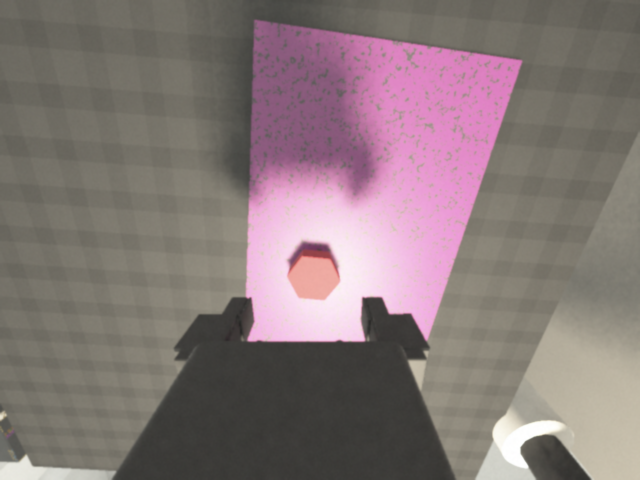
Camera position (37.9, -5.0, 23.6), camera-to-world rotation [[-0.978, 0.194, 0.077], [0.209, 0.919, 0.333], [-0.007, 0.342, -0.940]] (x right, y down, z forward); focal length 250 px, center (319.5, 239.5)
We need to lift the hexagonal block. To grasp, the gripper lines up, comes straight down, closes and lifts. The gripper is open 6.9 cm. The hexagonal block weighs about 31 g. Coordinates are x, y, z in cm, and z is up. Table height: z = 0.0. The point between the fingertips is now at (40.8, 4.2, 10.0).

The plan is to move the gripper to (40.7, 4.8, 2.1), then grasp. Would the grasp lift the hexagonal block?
No

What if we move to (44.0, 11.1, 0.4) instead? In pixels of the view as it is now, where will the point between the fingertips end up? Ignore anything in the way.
(297, 313)

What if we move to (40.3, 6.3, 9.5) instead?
(321, 327)
